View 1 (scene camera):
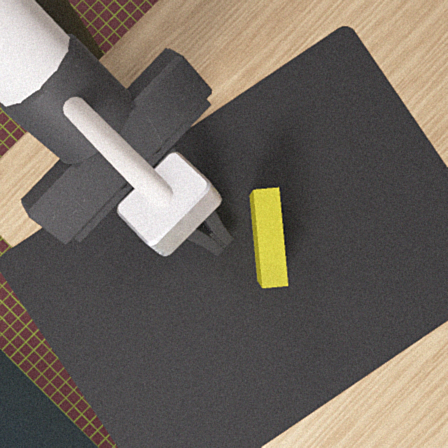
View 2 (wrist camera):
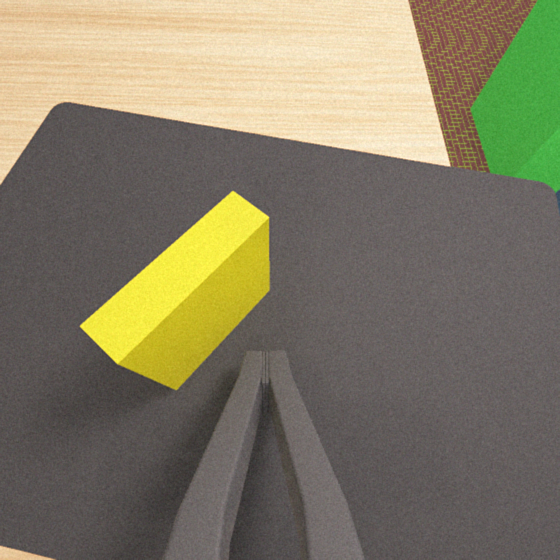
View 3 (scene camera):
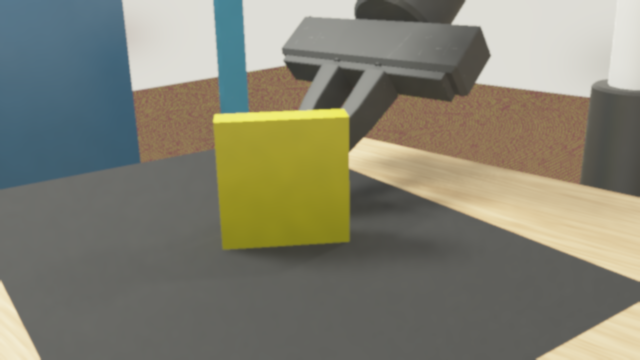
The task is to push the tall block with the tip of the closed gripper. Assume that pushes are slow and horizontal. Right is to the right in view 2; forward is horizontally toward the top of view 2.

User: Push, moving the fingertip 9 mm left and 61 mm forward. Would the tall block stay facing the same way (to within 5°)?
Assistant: No.

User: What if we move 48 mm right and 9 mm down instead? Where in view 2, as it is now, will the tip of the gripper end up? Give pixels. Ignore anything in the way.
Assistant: [362, 370]

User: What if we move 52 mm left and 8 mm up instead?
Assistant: [148, 362]
